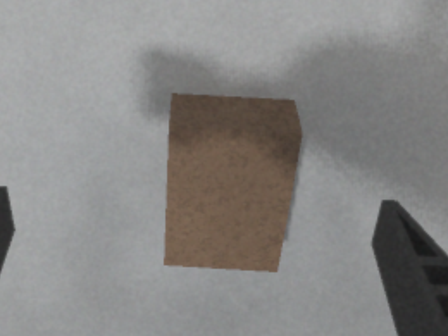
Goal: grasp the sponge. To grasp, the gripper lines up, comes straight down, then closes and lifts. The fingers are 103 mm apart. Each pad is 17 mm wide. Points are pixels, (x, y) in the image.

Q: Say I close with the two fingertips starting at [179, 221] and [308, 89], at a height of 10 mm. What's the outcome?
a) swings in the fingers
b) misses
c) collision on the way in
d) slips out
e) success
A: c
